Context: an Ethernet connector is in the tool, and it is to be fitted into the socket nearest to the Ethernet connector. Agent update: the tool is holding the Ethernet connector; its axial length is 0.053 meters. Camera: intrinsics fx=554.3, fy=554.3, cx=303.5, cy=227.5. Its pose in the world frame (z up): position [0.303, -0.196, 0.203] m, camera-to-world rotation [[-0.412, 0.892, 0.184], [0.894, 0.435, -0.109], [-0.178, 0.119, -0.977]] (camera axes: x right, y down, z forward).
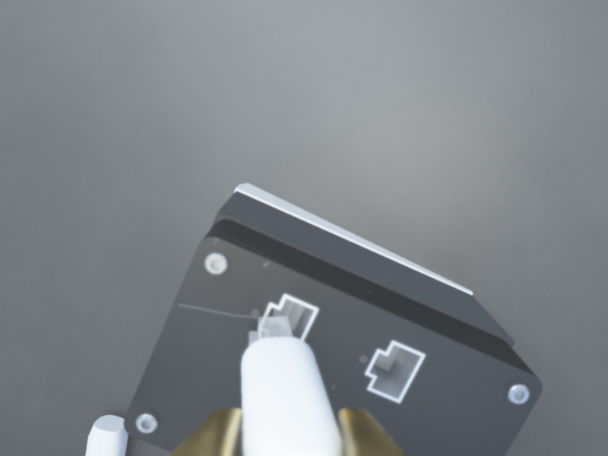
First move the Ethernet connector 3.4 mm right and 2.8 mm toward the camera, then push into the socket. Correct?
Not yet. Swing the Ethernet connector's rear end 7 deg left, pivoting on its tip. Roll it 24 deg clockwise, as seen from its rear end. Then make that move, and slide it straight in.

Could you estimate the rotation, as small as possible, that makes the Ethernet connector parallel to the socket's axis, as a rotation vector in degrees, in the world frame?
[6, 3, -1]

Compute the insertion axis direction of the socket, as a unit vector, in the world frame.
[0.00, -0.19, -0.98]

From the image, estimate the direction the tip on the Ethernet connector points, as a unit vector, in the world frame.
[0.06, -0.30, -0.95]

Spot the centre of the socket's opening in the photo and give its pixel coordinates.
[289, 326]

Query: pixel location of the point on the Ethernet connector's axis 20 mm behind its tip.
[280, 380]

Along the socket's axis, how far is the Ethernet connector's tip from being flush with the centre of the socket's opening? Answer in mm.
2.2 mm
